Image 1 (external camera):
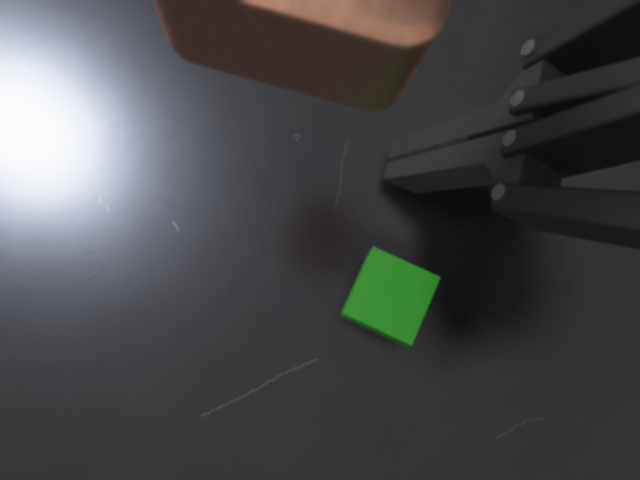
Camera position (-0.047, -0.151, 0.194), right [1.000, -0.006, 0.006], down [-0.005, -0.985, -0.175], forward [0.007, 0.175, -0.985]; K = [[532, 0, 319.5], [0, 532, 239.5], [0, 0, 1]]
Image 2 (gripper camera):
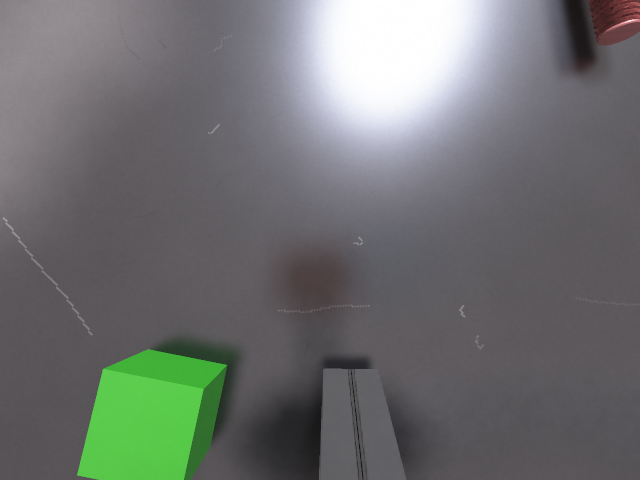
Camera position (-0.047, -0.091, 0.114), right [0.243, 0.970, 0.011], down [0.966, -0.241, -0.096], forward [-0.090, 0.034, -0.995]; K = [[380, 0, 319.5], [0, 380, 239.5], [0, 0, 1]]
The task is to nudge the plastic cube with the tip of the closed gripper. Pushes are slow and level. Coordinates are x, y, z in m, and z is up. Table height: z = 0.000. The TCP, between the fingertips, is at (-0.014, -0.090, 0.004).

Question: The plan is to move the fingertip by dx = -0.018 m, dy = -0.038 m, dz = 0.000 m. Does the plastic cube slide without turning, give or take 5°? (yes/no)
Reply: no

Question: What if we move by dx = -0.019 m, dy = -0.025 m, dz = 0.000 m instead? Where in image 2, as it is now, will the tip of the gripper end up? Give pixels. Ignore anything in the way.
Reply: (248, 345)
